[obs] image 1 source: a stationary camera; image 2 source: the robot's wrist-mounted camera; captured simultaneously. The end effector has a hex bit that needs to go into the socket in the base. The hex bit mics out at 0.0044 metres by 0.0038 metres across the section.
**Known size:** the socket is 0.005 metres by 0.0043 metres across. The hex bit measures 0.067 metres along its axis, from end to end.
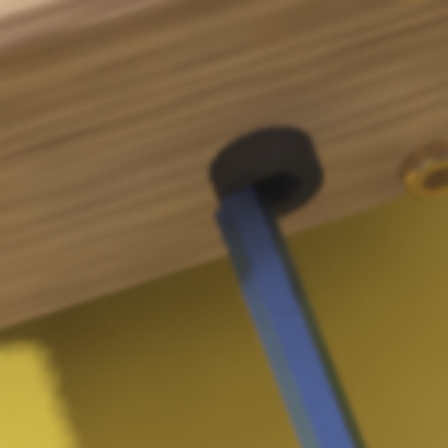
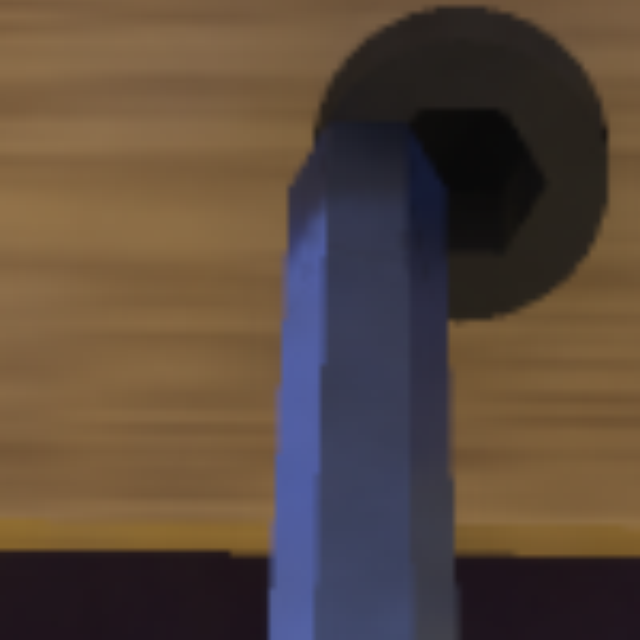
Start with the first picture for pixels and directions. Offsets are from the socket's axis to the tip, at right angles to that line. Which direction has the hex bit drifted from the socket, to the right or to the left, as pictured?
It has drifted to the left.

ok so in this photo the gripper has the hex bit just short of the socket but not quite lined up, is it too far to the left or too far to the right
too far to the left
